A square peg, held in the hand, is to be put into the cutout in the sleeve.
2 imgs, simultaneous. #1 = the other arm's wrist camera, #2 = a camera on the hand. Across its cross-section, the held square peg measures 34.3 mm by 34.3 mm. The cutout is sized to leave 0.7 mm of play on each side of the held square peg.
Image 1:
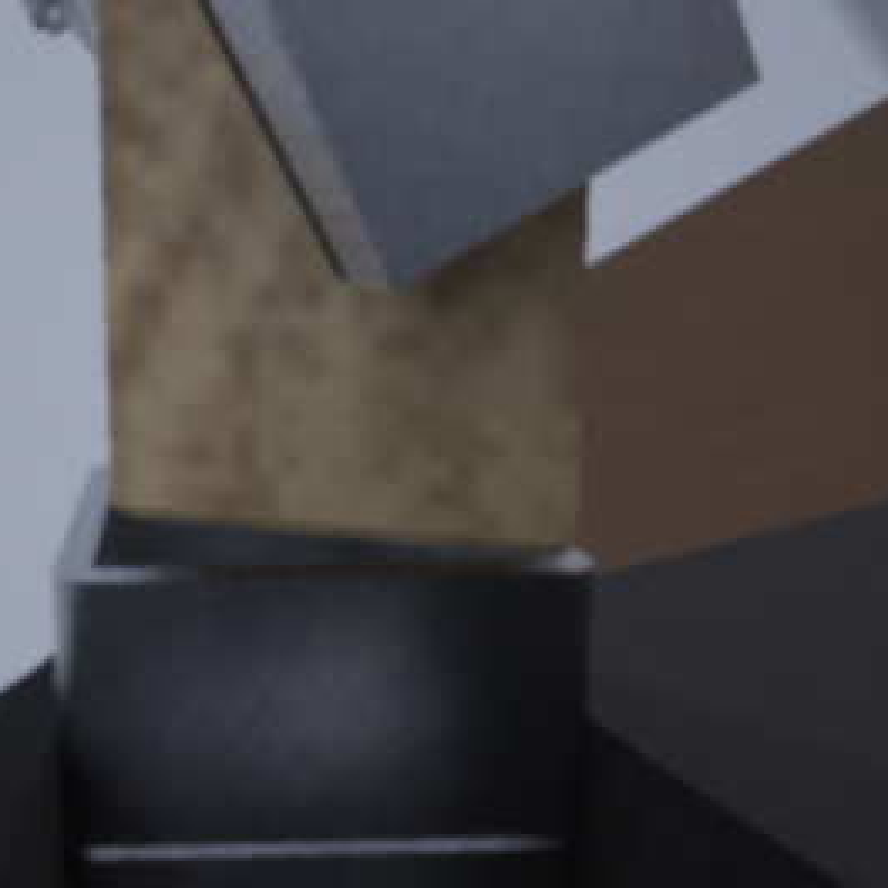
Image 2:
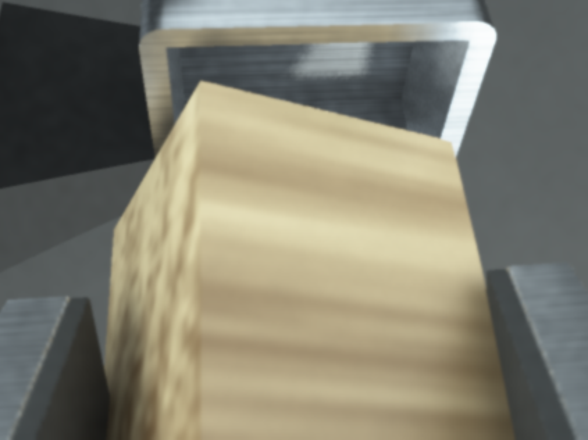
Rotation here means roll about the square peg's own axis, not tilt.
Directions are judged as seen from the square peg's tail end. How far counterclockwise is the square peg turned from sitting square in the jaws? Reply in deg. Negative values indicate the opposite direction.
-29
